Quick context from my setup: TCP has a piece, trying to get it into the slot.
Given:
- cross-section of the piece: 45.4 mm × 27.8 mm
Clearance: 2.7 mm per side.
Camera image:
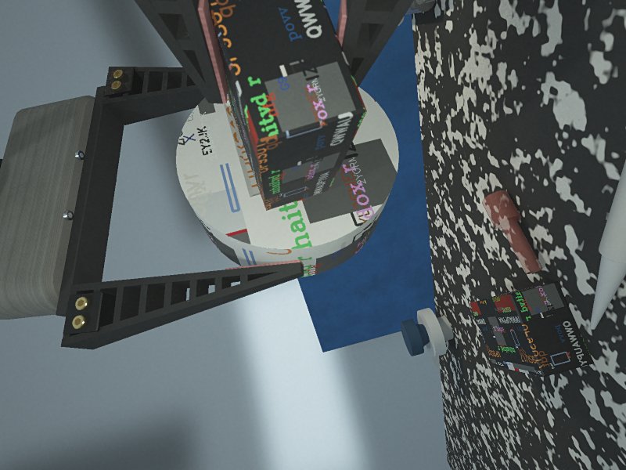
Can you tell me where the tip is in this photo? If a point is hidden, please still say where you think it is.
(280, 151)
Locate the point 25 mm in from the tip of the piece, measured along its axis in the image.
(280, 125)
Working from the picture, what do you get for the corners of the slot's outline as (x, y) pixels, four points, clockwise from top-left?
(228, 104), (294, 89), (327, 172), (253, 192)
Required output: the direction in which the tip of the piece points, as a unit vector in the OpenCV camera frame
[-0.08, 0.15, 0.99]
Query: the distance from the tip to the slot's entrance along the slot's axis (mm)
6.4
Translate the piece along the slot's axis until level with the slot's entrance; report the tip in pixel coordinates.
(281, 160)
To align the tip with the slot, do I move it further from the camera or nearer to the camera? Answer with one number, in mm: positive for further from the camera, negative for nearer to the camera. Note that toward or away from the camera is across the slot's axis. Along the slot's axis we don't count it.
13.3
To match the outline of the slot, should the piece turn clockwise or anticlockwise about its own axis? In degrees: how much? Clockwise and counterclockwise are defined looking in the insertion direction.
3° clockwise
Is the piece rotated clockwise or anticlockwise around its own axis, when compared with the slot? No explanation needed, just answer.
anticlockwise
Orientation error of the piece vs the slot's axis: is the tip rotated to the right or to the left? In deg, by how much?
2° left
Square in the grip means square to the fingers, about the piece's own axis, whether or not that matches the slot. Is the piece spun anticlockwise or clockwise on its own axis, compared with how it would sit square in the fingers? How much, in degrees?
21° anticlockwise
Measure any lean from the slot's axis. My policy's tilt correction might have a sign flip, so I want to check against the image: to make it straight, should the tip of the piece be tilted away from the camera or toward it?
The tip should be tilted toward the camera.
